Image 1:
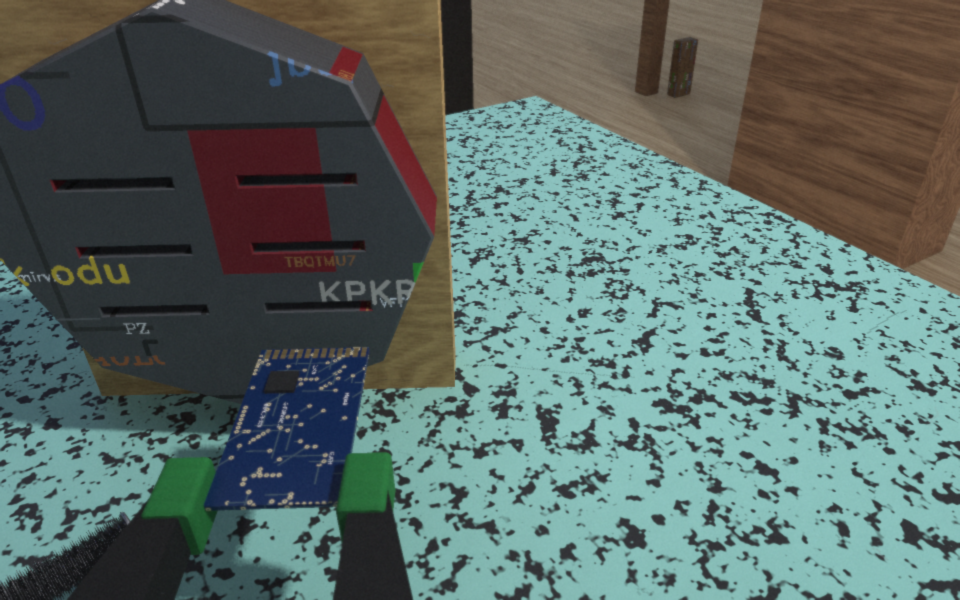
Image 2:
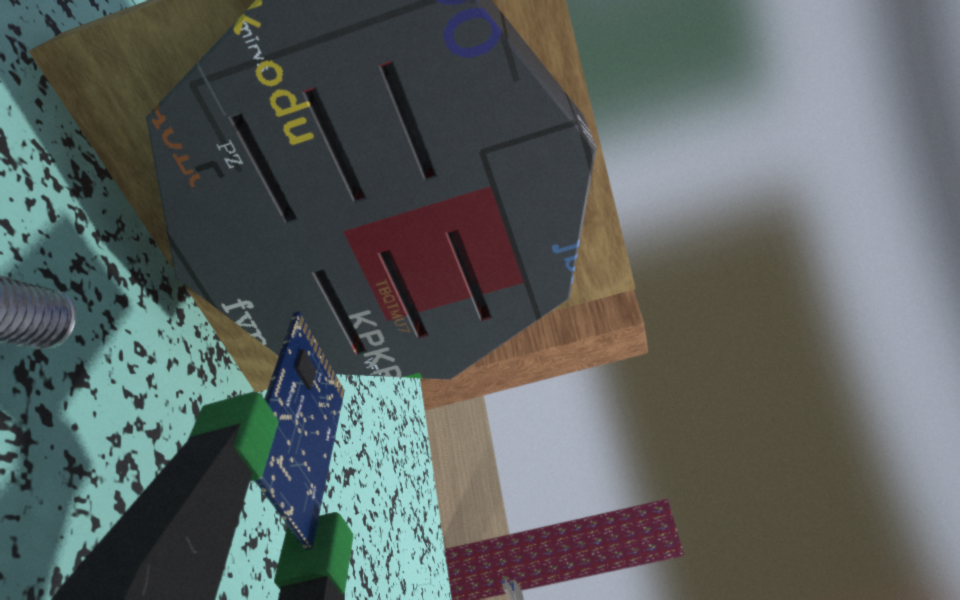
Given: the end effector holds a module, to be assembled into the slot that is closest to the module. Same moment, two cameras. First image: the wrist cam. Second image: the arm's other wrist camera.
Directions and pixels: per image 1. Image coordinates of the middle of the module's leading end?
(316, 350)

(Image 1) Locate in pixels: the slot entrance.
(318, 306)

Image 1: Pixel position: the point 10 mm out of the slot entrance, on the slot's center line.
(311, 329)

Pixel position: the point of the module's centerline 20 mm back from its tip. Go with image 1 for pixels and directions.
(301, 403)

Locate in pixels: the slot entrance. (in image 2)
(340, 313)

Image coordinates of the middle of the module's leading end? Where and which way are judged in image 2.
(320, 352)

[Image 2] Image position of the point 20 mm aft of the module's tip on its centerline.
(306, 406)

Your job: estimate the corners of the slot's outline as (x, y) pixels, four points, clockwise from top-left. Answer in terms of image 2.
(313, 273), (322, 270), (365, 351), (356, 354)

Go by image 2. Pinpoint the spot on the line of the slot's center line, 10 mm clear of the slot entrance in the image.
(335, 336)

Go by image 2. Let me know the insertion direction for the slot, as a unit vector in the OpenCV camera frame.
[-0.02, -0.56, 0.83]

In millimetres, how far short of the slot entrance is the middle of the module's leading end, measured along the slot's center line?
13.7 mm

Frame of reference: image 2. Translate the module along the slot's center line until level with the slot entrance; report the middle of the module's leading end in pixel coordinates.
(328, 321)

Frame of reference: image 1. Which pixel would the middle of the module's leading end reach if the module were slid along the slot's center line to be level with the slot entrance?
(324, 319)

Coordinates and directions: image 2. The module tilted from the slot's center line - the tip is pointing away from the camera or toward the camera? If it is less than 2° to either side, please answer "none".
none

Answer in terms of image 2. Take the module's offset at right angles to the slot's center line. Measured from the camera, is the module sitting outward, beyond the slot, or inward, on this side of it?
Outward

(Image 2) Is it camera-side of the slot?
No.
